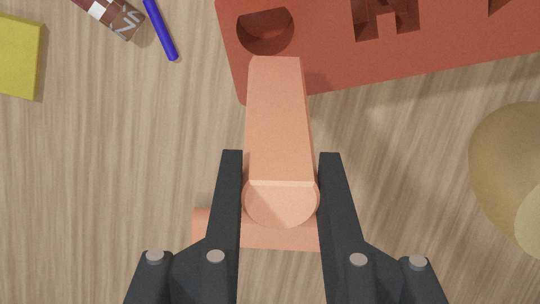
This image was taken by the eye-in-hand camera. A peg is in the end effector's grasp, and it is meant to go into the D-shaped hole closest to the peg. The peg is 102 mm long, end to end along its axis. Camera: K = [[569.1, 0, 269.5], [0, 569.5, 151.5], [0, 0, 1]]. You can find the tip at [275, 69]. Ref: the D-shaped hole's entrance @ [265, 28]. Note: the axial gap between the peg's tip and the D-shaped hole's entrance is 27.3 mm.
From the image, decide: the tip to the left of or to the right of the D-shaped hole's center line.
right
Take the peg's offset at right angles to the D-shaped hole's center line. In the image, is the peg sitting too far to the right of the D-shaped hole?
Yes
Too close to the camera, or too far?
Too far.
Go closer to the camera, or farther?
Closer.
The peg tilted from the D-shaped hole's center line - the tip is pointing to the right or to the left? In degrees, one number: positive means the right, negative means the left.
0
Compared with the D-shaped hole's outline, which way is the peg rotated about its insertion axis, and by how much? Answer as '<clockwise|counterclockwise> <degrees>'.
clockwise 14
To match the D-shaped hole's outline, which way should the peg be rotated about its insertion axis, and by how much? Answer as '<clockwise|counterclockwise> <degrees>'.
counterclockwise 14
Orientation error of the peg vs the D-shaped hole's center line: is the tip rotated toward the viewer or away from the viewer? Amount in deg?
3° toward
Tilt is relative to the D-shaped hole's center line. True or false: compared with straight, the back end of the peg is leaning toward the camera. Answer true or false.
false
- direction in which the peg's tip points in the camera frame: [-0.01, -0.54, 0.84]
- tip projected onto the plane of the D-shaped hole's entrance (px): [274, 50]
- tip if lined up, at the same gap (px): [265, 46]
